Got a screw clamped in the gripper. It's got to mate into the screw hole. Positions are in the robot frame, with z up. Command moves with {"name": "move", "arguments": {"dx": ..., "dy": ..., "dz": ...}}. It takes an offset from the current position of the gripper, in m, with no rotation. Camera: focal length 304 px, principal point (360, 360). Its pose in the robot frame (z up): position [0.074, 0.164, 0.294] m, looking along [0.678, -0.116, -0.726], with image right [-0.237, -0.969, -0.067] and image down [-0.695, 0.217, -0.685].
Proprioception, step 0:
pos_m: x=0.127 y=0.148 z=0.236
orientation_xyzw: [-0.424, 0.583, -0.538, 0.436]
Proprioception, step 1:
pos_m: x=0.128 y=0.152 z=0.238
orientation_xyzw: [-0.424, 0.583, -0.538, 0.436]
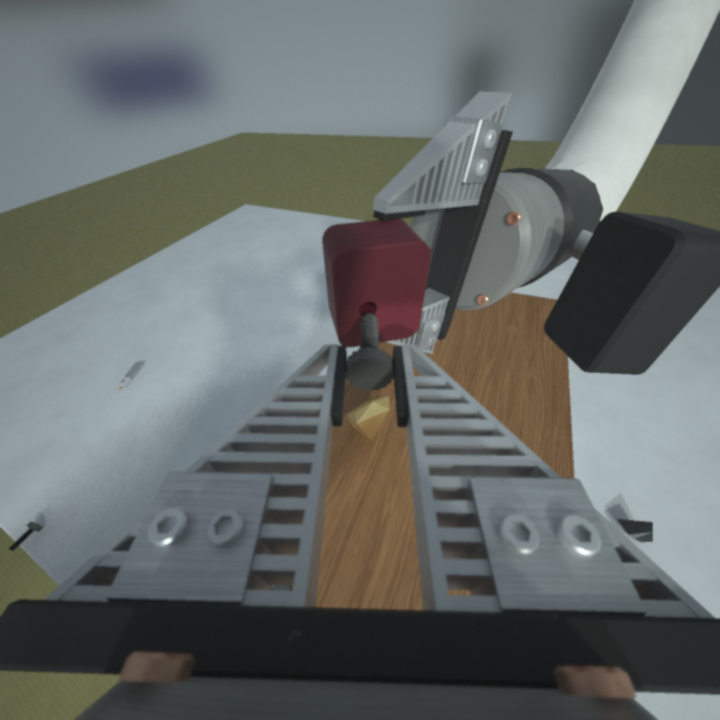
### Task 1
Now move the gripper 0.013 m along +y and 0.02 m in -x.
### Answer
{"name": "move", "arguments": {"dx": -0.020, "dy": 0.013, "dz": 0.000}}
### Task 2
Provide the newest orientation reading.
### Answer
[-0.424, 0.583, -0.538, 0.436]
